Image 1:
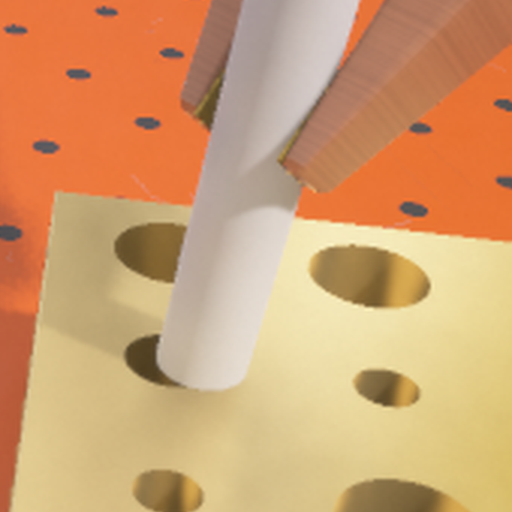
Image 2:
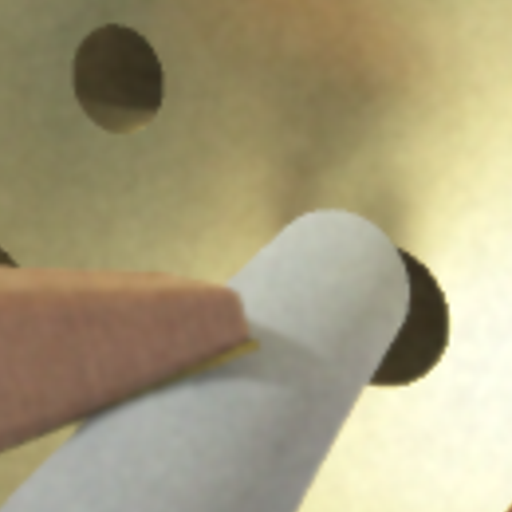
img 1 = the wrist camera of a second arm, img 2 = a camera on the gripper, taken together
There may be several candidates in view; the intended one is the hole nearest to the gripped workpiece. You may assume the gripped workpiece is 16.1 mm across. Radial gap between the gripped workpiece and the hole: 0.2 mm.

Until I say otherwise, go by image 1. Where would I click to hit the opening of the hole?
(170, 360)

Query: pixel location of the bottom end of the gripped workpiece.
(201, 361)

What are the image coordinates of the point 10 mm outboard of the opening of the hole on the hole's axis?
(181, 313)

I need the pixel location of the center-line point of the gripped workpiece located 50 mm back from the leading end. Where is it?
(271, 105)

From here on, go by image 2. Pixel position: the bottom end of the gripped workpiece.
(337, 284)

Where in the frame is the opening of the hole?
(377, 316)

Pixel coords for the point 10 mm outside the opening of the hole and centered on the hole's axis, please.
(356, 350)

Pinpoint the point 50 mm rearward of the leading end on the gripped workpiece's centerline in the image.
(189, 478)

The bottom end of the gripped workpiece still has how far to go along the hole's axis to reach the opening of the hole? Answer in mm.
0.6 mm

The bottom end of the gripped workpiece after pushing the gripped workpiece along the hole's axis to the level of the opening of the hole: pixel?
(338, 283)

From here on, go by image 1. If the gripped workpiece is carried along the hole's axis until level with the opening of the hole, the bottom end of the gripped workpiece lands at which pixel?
(200, 364)

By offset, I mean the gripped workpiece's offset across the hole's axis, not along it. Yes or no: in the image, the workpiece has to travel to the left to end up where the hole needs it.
Yes

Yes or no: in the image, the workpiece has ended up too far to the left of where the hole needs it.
No

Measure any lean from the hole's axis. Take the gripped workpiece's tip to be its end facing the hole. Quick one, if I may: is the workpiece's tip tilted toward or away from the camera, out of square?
Away

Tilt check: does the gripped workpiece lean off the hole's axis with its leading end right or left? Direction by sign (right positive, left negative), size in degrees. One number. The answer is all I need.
-1

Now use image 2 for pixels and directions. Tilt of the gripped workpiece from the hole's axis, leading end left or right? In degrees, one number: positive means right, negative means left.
-1

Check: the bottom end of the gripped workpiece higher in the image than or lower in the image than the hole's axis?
higher
